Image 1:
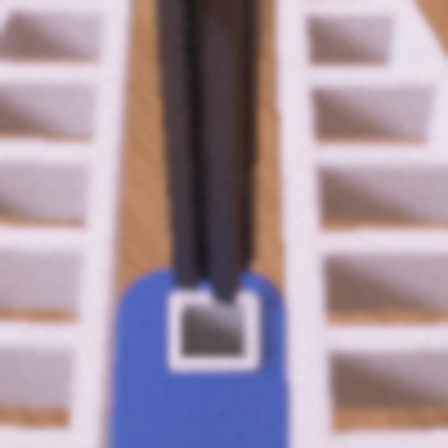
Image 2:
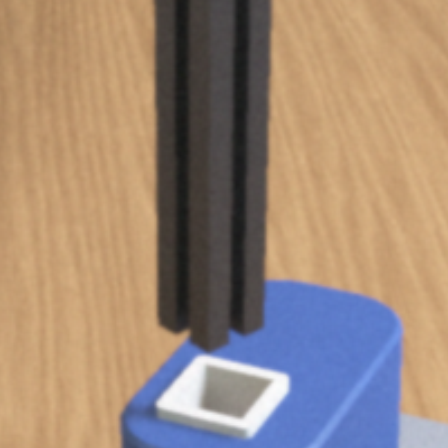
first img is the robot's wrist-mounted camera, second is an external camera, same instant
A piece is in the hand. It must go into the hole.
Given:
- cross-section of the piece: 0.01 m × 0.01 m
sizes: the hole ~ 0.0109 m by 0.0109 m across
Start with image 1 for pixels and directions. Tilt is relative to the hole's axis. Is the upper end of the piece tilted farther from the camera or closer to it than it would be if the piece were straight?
closer
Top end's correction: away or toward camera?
away
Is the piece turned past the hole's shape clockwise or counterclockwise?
clockwise
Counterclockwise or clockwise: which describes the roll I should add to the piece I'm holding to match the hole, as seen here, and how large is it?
Counterclockwise, 22°.
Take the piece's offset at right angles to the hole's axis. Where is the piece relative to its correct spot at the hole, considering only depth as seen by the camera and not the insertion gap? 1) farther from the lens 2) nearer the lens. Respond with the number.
1
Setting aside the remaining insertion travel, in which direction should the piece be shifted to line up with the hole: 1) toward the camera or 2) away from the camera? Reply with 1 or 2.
1
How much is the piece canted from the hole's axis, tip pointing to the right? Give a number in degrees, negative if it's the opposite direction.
+1
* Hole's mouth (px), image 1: [213, 329]
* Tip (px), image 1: [215, 272]
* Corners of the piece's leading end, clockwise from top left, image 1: [197, 238], [256, 257], [233, 308], [172, 288]
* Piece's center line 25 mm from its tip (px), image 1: [213, 178]
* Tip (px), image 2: [210, 326]
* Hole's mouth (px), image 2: [223, 390]
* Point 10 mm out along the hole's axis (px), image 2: [221, 329]
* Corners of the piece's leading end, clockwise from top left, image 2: [157, 324], [213, 300], [264, 327], [208, 354]
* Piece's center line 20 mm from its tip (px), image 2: [211, 190]
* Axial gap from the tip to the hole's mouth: 12.1 mm
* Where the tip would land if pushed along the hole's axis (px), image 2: [213, 402]
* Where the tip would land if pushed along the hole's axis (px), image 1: [214, 313]
